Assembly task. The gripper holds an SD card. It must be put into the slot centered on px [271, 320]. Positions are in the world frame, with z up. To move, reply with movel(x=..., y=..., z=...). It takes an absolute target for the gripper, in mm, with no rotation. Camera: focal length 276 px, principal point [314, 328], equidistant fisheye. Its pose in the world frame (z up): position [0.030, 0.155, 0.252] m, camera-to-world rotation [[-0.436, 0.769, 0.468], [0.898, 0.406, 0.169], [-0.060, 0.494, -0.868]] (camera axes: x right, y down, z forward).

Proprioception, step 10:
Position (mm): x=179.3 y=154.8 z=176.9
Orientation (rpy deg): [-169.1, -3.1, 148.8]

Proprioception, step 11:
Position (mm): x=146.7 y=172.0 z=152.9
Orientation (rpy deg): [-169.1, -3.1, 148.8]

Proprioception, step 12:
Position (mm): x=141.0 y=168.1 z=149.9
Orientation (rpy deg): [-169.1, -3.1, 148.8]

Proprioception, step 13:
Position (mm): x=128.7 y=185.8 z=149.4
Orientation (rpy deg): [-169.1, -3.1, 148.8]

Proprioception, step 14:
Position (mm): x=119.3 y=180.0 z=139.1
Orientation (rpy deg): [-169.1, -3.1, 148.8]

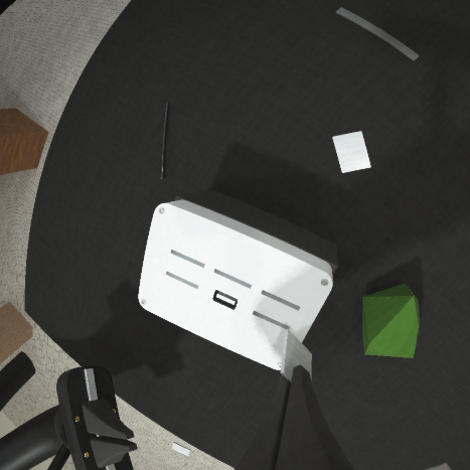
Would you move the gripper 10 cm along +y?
movel(x=119.3, y=280.0, z=139.1)
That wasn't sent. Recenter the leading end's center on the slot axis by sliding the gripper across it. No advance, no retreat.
movel(x=119.4, y=160.0, z=139.1)
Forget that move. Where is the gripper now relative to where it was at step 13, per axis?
x=-9.4 y=-5.8 z=-10.3
